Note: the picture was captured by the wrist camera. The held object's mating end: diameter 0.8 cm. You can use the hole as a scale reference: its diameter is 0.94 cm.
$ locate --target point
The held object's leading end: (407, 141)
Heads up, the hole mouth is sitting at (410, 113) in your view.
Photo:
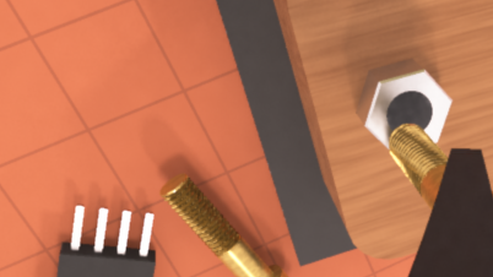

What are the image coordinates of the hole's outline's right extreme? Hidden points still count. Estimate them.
(433, 111)
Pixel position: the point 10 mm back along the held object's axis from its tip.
(422, 161)
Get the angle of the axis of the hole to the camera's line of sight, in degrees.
25 degrees
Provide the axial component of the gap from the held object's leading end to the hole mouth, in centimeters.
0.17 cm
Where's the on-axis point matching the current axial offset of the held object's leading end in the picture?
(412, 116)
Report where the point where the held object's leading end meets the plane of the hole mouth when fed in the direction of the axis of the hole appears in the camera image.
(405, 138)
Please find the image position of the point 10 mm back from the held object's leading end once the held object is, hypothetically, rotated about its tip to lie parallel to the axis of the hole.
(422, 161)
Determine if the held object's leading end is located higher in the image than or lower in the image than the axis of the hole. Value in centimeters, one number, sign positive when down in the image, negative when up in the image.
0.50
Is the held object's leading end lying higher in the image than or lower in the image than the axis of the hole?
lower
